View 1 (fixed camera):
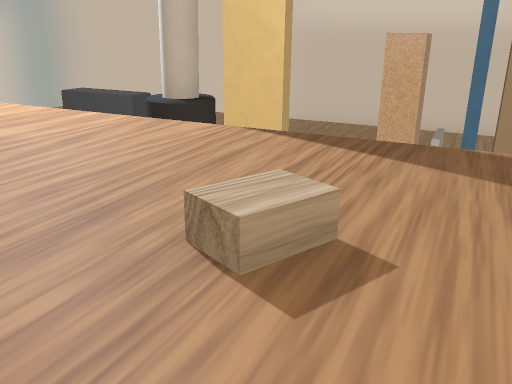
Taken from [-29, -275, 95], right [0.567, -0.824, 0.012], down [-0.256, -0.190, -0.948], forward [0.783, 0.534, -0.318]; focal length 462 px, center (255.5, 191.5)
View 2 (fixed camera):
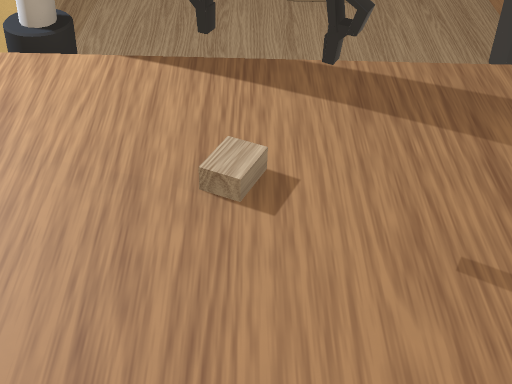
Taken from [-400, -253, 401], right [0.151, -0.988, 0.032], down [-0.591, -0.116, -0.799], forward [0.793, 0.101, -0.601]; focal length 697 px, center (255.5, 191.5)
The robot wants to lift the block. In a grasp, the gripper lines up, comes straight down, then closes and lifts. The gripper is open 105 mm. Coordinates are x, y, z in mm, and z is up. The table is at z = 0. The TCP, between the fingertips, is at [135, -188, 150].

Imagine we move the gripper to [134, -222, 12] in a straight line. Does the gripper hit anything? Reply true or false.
true
